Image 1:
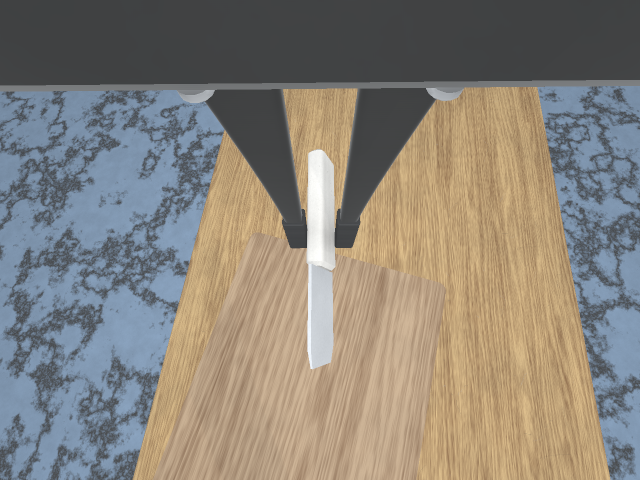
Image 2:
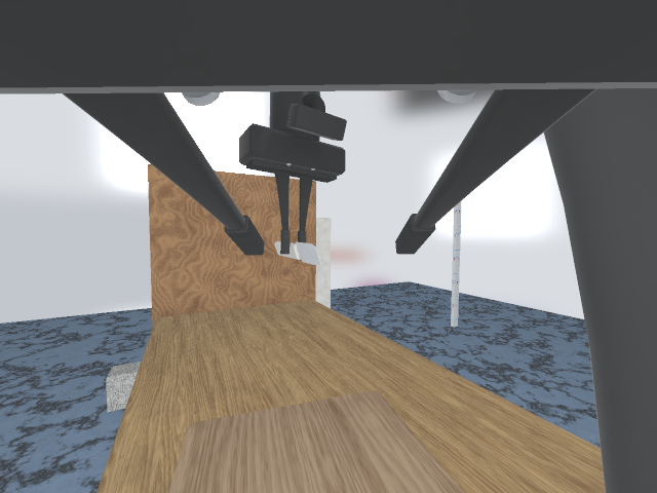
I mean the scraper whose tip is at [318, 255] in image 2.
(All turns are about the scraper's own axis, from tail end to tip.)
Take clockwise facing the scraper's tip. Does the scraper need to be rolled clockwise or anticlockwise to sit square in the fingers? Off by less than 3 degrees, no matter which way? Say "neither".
clockwise
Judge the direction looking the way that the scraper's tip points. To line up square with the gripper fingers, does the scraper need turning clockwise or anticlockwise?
anticlockwise
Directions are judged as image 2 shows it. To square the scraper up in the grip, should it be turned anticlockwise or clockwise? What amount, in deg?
clockwise, 23 degrees
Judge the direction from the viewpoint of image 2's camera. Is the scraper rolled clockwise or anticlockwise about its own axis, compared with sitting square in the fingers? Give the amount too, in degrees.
anticlockwise, 23 degrees
